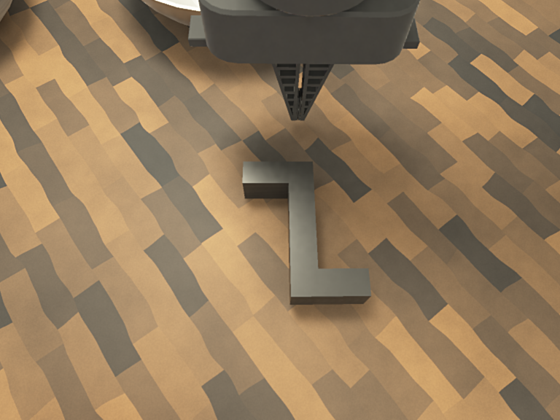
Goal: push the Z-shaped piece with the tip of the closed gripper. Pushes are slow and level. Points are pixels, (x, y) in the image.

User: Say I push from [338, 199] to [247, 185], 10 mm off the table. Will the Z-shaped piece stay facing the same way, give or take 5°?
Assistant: No
